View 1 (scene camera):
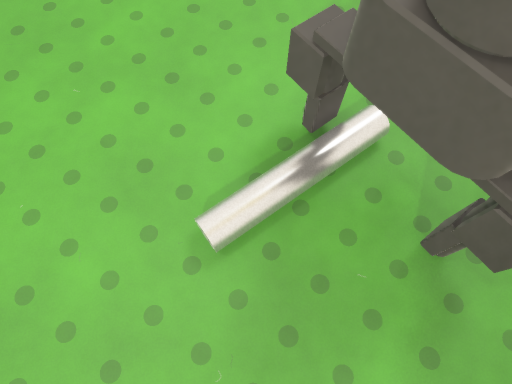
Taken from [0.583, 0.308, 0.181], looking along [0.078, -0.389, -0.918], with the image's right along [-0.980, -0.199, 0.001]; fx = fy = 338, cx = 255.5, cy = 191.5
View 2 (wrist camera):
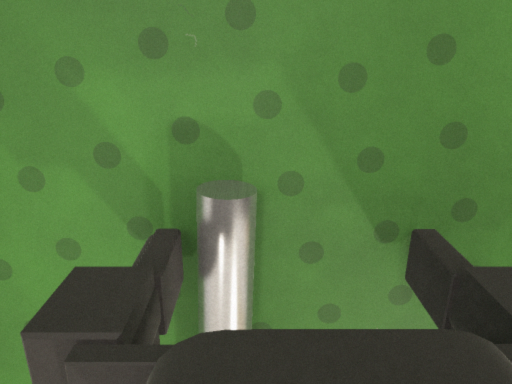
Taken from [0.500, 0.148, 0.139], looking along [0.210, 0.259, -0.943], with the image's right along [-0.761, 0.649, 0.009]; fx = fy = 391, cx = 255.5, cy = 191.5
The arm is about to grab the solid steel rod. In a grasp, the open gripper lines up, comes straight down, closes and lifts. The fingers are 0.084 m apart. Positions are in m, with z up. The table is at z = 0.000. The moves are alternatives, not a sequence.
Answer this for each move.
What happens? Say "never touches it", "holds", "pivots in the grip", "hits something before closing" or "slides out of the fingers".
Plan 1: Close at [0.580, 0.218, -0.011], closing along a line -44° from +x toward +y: hits something before closing
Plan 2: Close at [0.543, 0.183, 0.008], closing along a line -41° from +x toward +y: holds
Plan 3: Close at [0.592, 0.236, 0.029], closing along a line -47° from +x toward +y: never touches it
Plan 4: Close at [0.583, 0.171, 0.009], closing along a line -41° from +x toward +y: hits something before closing
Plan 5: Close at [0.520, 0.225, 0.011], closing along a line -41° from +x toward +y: hits something before closing
